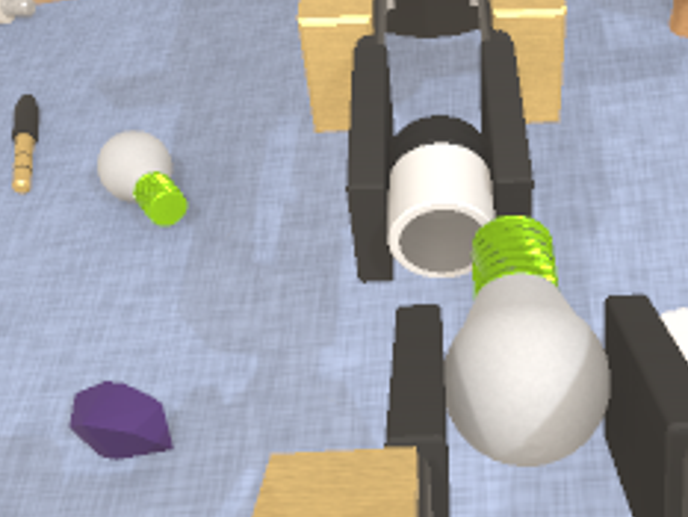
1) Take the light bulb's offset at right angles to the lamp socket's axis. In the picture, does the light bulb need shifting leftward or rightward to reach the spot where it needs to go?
It needs shifting leftward.
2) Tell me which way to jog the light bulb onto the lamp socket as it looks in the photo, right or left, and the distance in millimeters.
Left, 11.5 millimeters
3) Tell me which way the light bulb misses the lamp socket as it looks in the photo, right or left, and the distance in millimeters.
Right, 11.5 millimeters
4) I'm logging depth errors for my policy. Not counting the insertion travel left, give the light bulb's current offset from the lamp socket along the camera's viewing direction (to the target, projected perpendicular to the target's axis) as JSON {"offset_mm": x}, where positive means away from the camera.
{"offset_mm": 1.1}
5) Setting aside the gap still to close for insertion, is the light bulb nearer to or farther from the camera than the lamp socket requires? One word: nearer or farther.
farther
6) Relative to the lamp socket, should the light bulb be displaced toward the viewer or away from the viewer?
Toward the viewer
